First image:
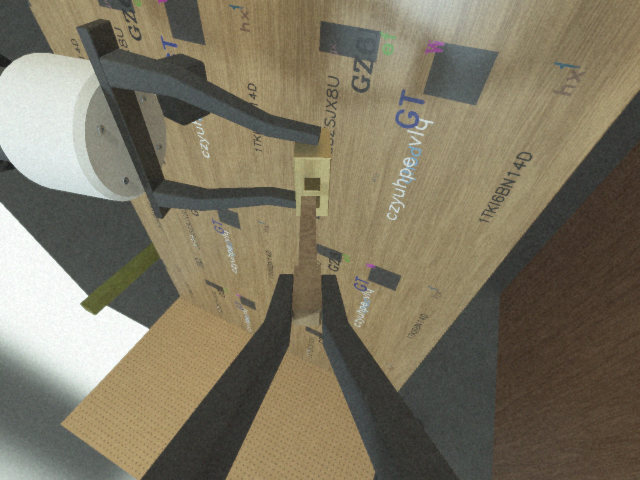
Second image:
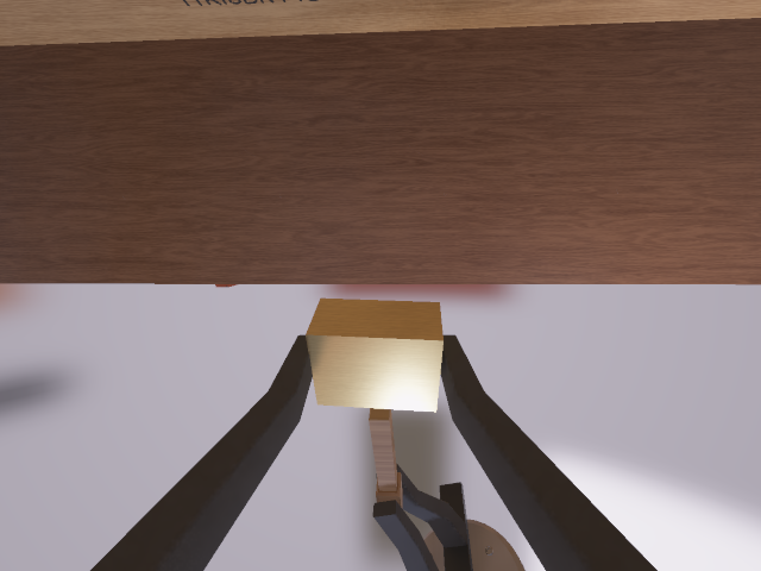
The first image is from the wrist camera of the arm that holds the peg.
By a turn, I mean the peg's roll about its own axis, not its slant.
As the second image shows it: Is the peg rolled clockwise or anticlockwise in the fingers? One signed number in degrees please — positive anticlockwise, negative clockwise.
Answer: 0
